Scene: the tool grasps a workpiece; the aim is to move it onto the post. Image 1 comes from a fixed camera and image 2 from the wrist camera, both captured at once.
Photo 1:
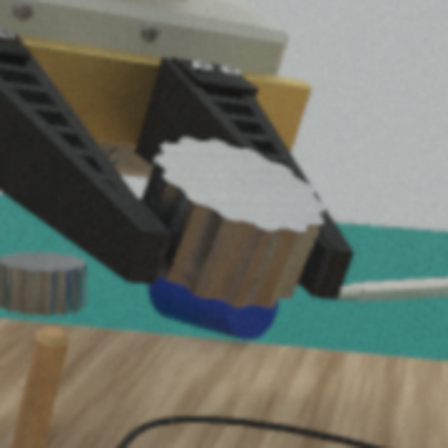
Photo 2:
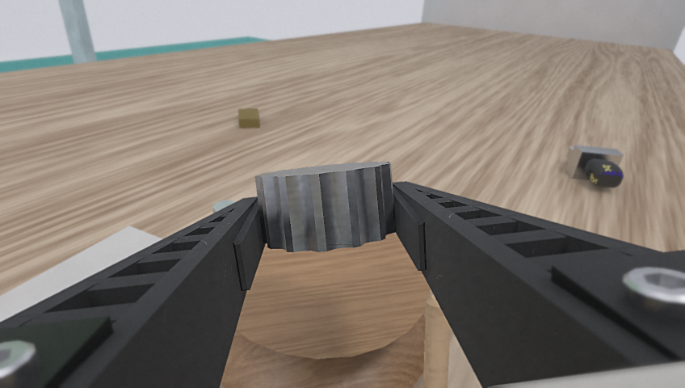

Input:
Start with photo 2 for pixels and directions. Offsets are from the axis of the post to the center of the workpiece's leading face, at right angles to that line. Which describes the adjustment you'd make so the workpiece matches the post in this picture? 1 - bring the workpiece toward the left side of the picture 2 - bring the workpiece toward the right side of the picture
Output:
2
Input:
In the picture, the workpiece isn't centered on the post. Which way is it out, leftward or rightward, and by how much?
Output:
Leftward, 29 mm
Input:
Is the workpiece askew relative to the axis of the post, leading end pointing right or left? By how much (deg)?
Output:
6° right
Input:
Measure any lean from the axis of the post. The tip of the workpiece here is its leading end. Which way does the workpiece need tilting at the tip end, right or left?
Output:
Left
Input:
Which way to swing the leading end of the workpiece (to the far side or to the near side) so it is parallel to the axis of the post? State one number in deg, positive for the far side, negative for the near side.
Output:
1
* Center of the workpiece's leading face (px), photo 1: [212, 257]
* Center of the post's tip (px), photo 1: [53, 331]
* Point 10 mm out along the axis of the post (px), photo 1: [63, 288]
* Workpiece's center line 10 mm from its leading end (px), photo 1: [228, 215]
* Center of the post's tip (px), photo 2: [438, 297]
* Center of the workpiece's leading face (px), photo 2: [330, 233]
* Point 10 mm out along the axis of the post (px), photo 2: [440, 262]
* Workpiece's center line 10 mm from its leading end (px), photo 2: [326, 196]
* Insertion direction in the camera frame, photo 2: [0.00, 0.99, 0.16]
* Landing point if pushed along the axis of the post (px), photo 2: [330, 297]
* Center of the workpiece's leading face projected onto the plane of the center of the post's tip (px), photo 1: [191, 333]
